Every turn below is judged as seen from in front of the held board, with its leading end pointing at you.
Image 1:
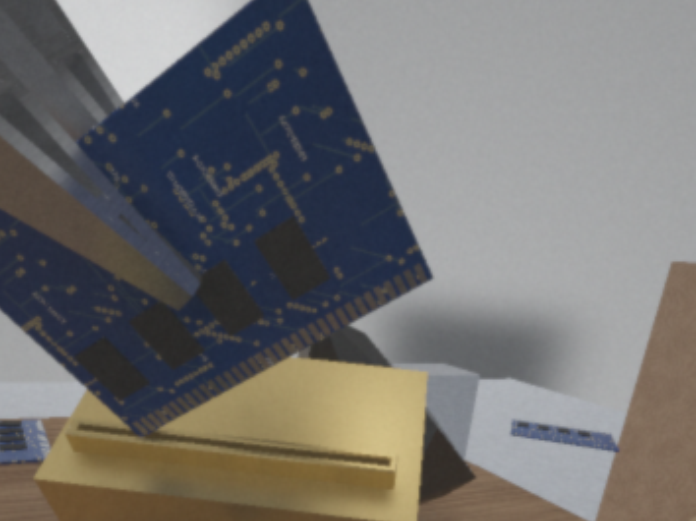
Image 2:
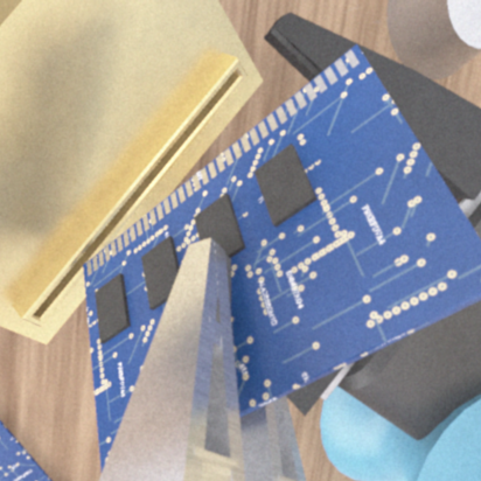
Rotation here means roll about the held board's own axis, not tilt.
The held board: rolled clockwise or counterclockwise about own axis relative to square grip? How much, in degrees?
Clockwise, 10°

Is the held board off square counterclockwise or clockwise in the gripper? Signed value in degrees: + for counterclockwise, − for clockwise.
-10

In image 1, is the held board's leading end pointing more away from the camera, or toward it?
Away
